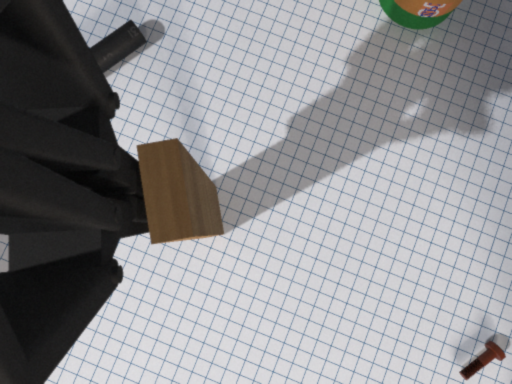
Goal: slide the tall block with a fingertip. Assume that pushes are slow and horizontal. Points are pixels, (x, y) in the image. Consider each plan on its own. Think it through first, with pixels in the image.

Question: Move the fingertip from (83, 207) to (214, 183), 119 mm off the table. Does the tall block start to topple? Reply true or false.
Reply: Center of mass: (195, 205)
The push is 119 mm up, and the edge of the base is 6 mm past the center of mass.
Tipping takes table friction over about 0.1, and most tables have more.
Answer: true

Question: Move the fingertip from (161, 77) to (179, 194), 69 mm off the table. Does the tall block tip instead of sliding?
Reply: Center of mass: (195, 205)
The push is 69 mm up, and the edge of the base is 16 mm past the center of mass.
Tipping takes table friction over about 0.2, and most tables have more.
Answer: Yes
